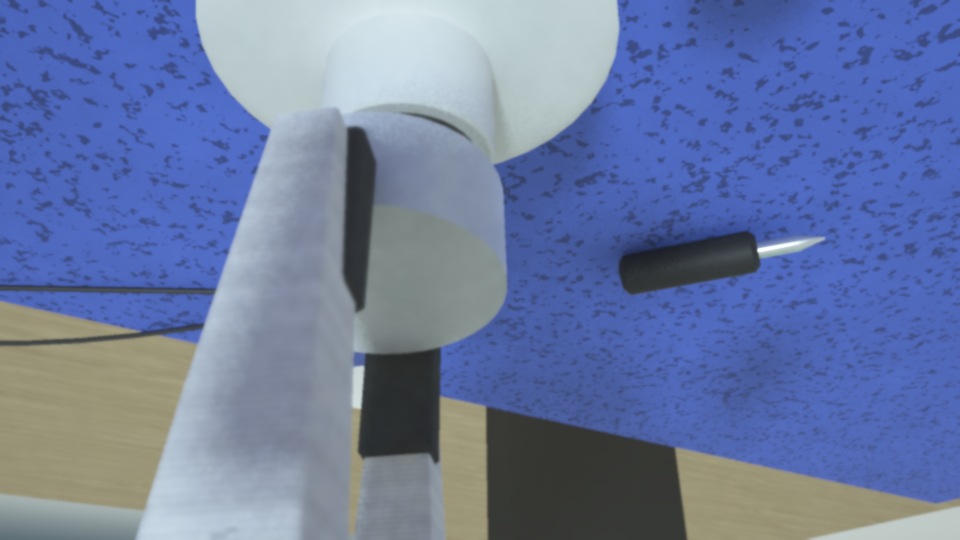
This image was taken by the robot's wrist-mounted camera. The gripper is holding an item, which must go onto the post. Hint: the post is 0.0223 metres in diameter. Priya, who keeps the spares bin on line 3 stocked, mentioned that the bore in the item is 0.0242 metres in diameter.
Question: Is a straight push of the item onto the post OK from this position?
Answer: No. Tilt the item's tail end 6 degrees to the far side, pivoting on its leading end. Shift the item 2 mm right and 4 mm to the far side. Then push it straight on.
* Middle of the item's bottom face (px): [383, 198]
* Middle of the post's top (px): [405, 161]
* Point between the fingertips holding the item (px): [371, 254]
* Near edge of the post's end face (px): [410, 103]
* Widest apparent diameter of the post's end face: 172 px
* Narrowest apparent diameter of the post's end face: 105 px
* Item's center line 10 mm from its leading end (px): [378, 268]
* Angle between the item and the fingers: 0 degrees
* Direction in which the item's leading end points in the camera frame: [-0.02, -0.81, 0.58]
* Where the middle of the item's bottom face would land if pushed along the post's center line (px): [387, 141]
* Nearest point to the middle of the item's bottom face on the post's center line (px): [403, 217]
